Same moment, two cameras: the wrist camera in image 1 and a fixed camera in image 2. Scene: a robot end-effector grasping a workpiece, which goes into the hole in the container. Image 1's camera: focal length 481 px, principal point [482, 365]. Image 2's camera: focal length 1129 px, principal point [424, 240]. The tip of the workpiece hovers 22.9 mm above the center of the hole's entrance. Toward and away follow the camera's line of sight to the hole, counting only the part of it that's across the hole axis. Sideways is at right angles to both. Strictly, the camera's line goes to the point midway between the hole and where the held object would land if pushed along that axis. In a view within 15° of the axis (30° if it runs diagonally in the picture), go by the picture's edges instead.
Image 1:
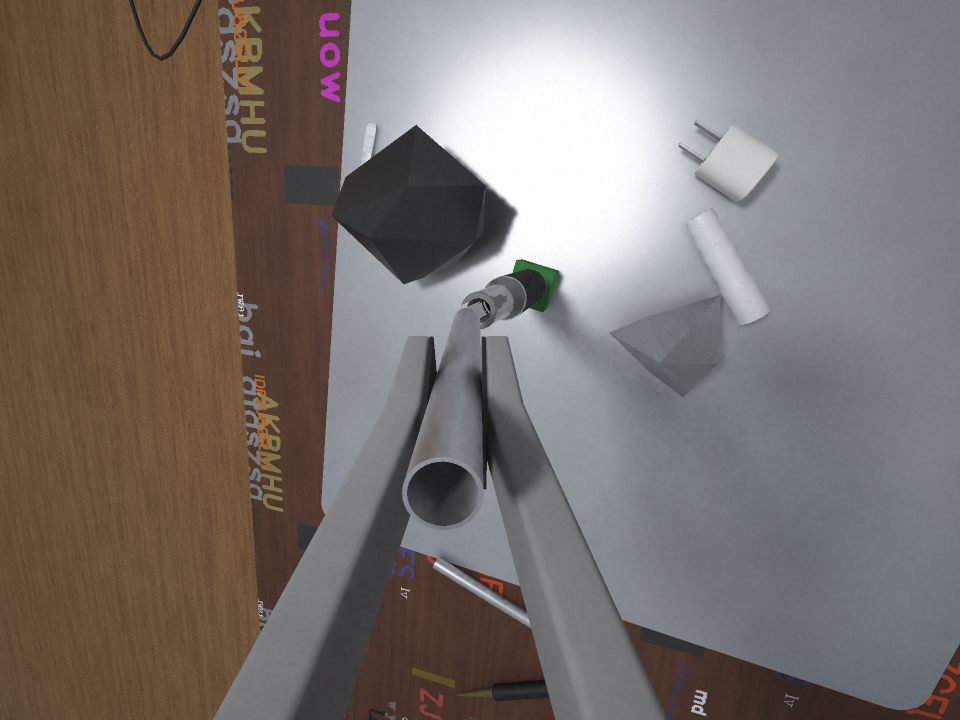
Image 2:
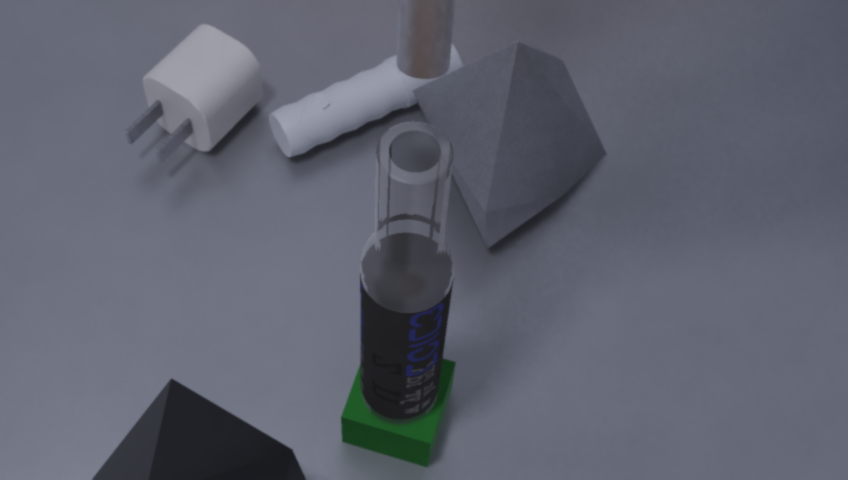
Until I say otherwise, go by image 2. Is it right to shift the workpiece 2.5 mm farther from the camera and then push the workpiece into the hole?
No. That move goes the wrong way. Swing the workpiece's tail end 16 degrees closer to the camera, pivoting on its tip. Move the workpiece 2.5 mm closer to the camera. Then slide it straight in.
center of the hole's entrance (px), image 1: [478, 310]
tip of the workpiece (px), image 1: [466, 321]
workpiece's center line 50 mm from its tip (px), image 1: [462, 354]
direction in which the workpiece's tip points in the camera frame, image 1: [-0.01, -0.26, 0.97]
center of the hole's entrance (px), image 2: [415, 151]
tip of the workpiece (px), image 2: [423, 64]
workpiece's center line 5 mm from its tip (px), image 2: [424, 39]
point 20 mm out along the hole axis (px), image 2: [419, 85]
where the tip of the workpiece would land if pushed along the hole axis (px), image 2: [417, 141]
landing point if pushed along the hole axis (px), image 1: [484, 312]
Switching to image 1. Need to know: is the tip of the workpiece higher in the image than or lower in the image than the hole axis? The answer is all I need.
lower
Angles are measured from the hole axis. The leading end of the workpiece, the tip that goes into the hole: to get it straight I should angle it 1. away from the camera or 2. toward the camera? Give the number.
2
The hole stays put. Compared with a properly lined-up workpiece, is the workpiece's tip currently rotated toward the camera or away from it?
The tip is rotated 14° away from the camera.
